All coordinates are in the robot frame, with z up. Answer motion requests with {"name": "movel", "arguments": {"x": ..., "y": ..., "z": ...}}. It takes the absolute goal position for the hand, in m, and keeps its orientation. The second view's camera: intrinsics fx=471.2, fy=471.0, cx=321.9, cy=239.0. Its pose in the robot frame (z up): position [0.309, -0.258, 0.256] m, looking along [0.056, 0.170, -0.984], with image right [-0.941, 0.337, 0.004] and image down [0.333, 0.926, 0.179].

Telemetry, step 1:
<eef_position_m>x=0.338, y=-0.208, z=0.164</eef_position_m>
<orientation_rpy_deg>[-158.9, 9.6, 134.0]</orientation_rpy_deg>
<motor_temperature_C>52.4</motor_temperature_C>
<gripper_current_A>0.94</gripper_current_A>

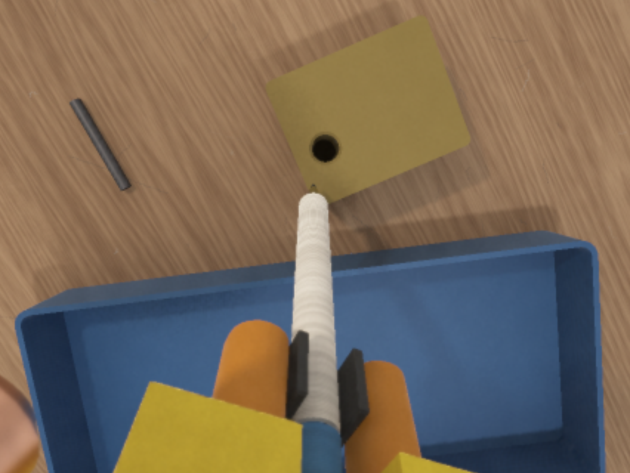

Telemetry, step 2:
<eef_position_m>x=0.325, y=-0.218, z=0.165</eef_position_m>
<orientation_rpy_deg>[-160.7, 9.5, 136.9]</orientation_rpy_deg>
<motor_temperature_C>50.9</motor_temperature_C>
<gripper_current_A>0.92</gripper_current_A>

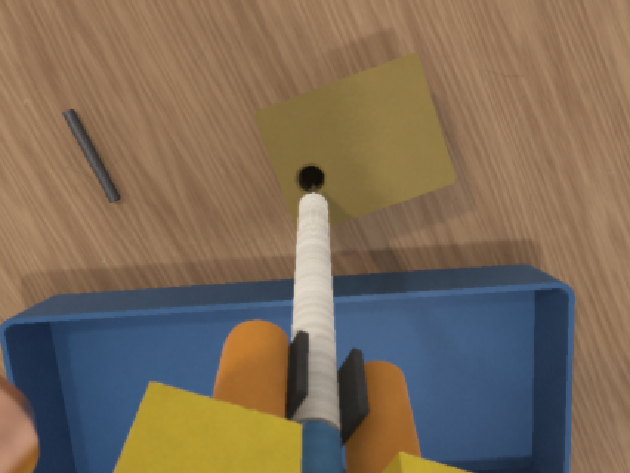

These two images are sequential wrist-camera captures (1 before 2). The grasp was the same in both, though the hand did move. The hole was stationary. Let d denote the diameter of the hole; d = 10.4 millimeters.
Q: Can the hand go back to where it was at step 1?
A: {"name": "movel", "arguments": {"x": 0.338, "y": -0.208, "z": 0.164}}

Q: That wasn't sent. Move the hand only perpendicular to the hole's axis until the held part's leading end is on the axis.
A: {"name": "movel", "arguments": {"x": 0.325, "y": -0.220, "z": 0.165}}
